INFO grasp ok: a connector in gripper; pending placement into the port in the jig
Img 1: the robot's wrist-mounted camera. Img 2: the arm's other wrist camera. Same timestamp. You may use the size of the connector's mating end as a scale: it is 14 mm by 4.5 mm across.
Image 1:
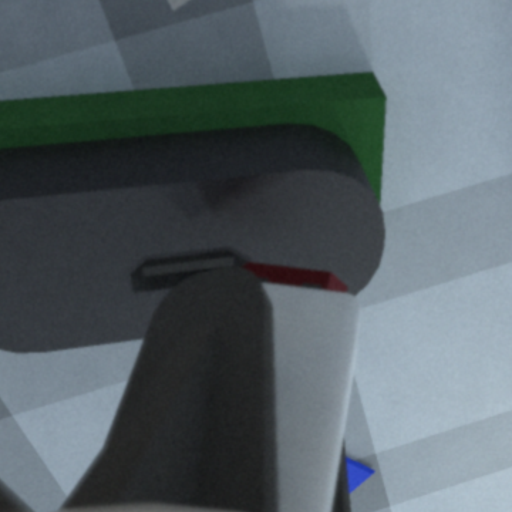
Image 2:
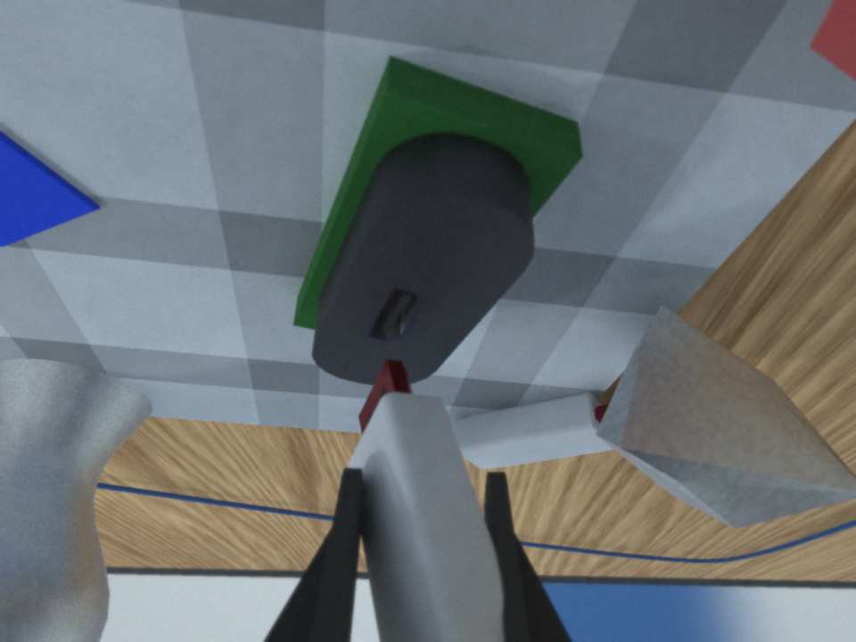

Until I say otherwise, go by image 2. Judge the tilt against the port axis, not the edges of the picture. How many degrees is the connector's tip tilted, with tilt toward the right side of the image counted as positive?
-13.5°

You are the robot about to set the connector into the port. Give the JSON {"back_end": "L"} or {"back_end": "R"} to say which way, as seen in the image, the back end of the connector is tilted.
{"back_end": "R"}

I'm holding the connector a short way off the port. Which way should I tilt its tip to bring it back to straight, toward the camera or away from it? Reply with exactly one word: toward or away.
toward

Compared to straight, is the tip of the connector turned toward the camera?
No

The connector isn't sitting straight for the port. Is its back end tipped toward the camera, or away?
Toward

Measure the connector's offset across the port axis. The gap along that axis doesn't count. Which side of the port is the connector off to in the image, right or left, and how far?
Left, 1 mm

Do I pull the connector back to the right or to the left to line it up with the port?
right

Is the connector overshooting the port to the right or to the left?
left

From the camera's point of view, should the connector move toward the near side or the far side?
Toward the near side.

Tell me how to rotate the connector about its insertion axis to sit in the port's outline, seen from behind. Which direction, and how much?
Counterclockwise, 3.5 degrees

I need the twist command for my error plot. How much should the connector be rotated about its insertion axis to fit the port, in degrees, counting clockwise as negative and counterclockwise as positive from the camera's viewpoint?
3.5°
